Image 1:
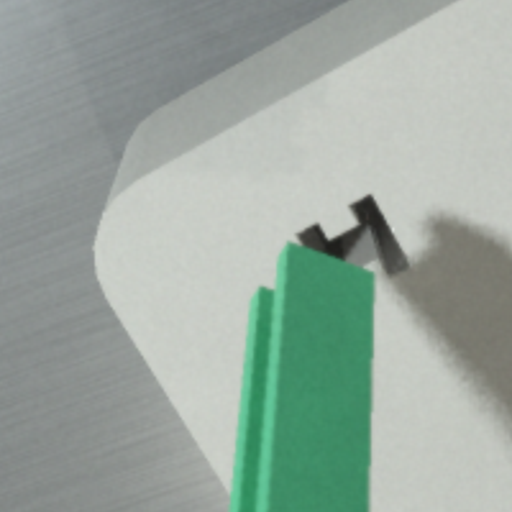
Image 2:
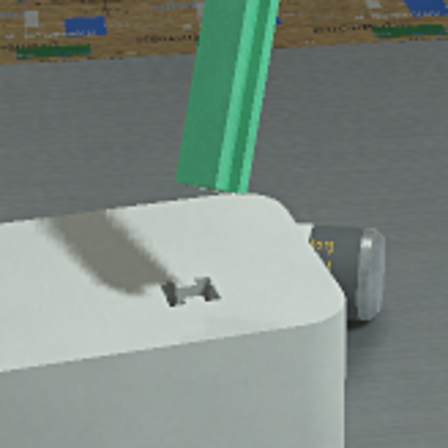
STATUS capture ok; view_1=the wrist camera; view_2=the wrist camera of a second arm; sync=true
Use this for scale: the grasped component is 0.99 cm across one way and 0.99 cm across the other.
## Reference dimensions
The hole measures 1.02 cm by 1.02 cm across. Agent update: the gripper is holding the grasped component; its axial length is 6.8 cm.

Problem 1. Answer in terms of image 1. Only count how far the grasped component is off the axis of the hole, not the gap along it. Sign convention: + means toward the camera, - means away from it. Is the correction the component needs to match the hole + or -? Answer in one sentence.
The correction is -.

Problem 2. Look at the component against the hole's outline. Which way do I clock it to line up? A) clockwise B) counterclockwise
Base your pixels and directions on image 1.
A

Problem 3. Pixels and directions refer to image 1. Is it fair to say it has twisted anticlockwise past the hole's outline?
Yes

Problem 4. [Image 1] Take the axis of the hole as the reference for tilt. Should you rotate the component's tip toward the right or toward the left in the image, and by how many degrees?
Toward the left, 9°

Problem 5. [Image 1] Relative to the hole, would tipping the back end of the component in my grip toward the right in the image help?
Yes

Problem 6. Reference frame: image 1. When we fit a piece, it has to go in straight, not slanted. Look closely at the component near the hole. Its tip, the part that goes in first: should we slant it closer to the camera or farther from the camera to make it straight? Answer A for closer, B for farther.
B
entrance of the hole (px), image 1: (354, 250)
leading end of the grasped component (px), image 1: (311, 283)
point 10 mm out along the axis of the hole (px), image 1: (359, 274)
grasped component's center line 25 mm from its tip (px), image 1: (299, 474)
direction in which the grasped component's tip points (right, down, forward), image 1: [0.07, -0.75, 0.66]
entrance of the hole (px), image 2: (189, 290)
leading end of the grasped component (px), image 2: (210, 189)
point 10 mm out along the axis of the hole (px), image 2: (187, 246)
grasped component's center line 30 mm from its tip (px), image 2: (236, 33)
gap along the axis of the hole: 24.6 mm
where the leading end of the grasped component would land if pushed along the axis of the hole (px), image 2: (214, 301)
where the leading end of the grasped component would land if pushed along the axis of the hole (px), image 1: (303, 222)

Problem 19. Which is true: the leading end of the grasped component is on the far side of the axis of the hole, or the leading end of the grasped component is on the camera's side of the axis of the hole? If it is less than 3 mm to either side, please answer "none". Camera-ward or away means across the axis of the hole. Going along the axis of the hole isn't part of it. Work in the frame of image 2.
camera's side

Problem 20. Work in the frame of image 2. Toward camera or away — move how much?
5.1 mm away from the camera.

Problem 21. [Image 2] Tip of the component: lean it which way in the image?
Right
